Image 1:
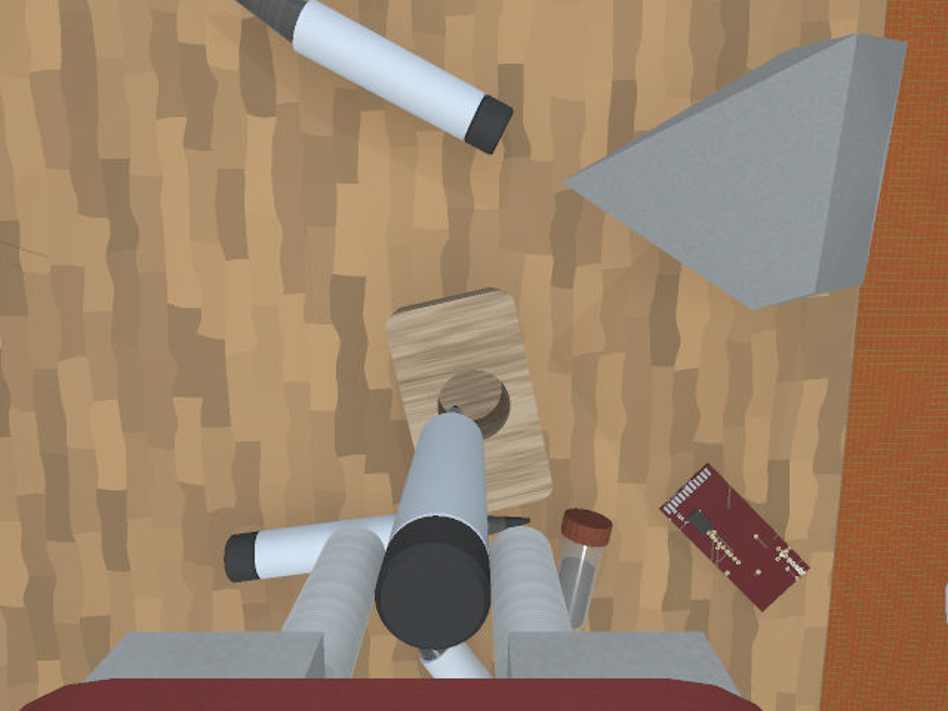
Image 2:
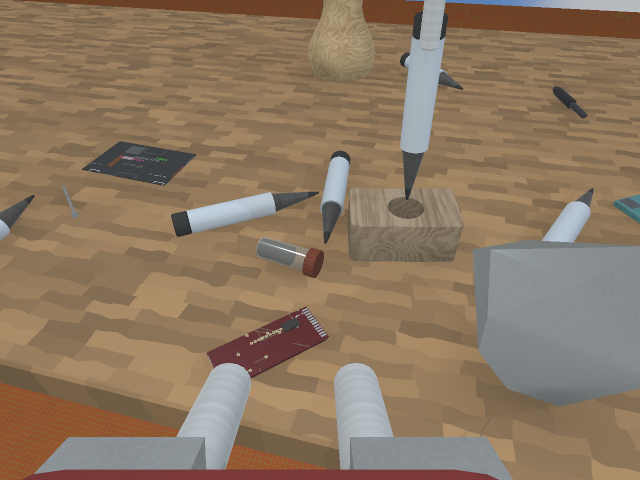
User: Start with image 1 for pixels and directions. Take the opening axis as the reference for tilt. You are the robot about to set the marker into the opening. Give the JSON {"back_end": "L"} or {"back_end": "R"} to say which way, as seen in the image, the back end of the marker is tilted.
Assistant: {"back_end": "L"}

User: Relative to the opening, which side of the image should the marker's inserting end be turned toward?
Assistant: Left

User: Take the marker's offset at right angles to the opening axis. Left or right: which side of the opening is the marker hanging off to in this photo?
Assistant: left
